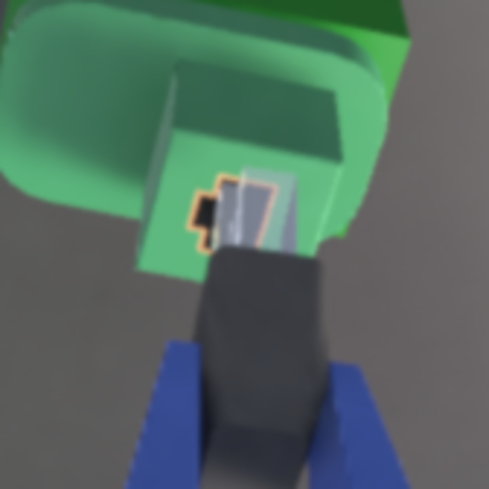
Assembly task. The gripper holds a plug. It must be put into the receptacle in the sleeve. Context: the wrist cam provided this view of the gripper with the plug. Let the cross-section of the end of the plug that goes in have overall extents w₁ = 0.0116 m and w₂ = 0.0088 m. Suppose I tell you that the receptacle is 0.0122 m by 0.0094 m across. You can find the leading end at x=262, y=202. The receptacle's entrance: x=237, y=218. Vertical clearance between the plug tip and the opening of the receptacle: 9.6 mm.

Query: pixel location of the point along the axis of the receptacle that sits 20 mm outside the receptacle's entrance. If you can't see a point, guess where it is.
x=236, y=327
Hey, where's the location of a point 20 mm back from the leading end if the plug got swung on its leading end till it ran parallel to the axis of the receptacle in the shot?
x=264, y=319
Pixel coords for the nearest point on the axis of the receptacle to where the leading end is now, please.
x=236, y=267
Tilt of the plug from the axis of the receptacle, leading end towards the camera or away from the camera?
Towards
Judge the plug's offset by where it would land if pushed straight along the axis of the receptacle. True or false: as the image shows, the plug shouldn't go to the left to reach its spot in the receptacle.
False
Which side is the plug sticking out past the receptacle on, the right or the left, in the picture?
right
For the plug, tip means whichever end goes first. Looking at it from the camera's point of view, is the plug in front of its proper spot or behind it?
front
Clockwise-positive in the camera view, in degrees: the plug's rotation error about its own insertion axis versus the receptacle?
-5°
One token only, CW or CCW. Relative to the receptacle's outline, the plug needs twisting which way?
CW
